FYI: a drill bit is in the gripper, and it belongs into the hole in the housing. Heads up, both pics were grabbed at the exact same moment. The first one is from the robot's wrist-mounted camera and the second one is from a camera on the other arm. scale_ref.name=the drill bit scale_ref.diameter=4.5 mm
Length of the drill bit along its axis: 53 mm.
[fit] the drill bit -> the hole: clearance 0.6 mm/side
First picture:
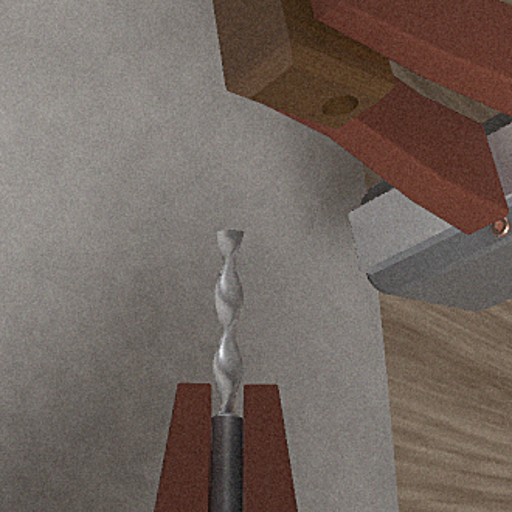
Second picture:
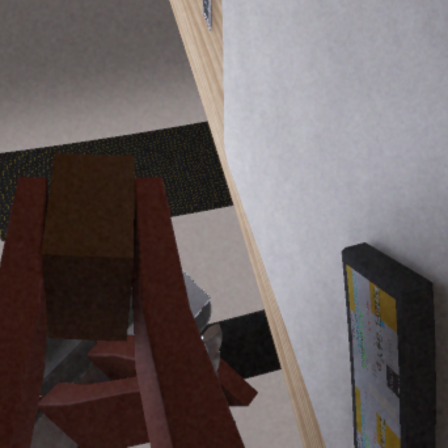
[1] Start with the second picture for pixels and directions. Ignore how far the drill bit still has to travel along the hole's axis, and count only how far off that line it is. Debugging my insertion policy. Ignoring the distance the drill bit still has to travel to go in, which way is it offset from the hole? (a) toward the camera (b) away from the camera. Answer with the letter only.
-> b
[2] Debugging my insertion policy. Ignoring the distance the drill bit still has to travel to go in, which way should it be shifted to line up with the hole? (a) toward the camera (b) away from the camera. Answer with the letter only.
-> a
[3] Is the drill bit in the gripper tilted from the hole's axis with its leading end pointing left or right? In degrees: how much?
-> Left, 6°
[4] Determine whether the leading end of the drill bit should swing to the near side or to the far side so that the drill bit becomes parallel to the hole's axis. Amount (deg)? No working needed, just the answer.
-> Far side, 6°
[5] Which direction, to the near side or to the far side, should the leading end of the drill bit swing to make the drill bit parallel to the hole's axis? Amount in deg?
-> Far side, 6°
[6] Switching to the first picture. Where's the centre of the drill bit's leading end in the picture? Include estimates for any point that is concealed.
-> (230, 232)
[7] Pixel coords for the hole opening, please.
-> (340, 105)
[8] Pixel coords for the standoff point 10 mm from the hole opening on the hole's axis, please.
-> (353, 163)
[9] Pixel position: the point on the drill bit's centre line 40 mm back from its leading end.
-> (226, 485)
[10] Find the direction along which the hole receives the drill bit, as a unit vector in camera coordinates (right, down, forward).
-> [-0.13, -0.85, 0.50]
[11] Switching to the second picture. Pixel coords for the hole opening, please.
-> (86, 315)
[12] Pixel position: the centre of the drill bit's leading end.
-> (211, 331)
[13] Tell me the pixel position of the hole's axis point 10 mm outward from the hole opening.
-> (87, 342)
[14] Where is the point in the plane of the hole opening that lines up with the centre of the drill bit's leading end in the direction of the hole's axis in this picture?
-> (218, 302)
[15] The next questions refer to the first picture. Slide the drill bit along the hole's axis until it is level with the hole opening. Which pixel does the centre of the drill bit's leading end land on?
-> (221, 172)
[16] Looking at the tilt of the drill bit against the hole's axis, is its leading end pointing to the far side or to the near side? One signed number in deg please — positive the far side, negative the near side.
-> 0
